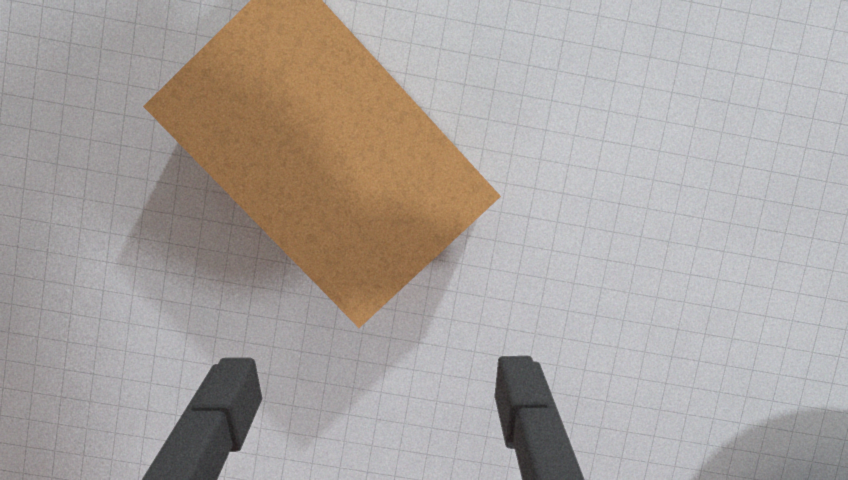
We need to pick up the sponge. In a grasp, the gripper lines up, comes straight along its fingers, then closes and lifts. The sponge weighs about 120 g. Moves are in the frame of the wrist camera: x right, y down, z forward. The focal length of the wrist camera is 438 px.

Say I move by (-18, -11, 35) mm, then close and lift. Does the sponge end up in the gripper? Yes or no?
No

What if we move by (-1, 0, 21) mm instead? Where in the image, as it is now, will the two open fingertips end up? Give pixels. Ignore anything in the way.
(282, 357) and (483, 356)

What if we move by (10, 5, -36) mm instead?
(239, 469) and (579, 465)
